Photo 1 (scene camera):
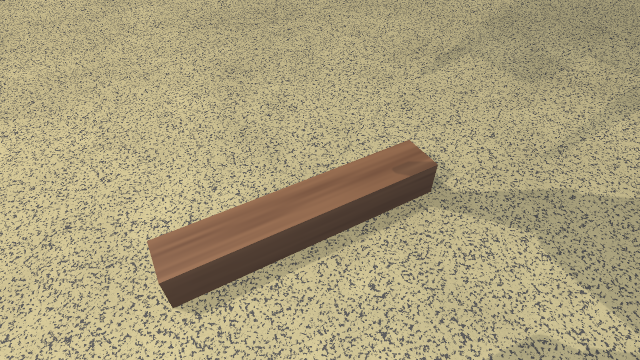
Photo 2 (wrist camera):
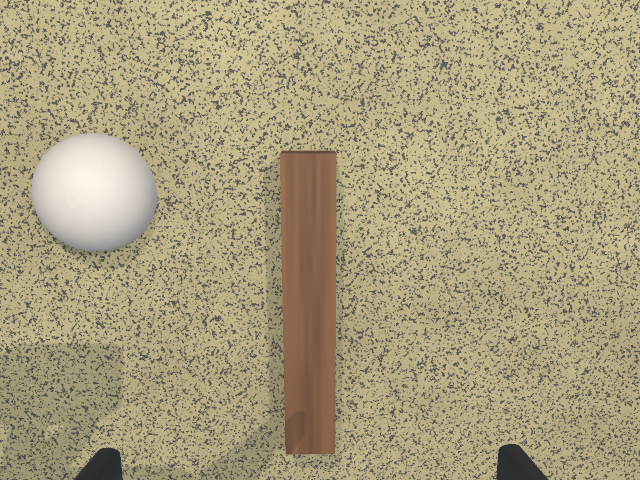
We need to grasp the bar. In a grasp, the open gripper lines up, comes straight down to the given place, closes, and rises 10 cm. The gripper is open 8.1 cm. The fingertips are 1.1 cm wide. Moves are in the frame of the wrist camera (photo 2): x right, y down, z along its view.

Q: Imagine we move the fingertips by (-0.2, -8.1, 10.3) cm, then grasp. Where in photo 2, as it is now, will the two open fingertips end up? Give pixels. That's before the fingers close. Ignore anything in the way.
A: (210, 159) and (408, 159)

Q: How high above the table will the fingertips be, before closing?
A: 1.1 cm

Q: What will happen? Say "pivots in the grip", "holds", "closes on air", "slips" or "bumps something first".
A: holds
